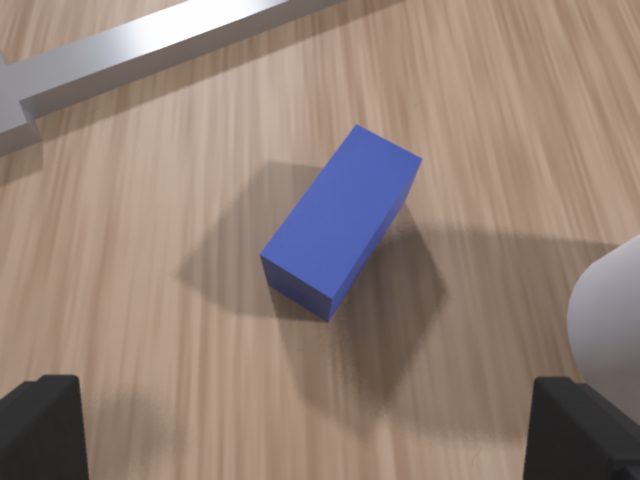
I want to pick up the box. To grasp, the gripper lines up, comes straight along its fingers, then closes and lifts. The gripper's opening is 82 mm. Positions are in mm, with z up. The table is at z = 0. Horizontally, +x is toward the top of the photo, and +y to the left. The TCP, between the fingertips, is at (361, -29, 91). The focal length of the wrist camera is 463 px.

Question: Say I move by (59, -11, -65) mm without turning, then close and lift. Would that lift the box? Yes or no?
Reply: Yes

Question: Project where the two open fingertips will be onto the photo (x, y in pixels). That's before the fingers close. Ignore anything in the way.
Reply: (228, 259) and (452, 261)
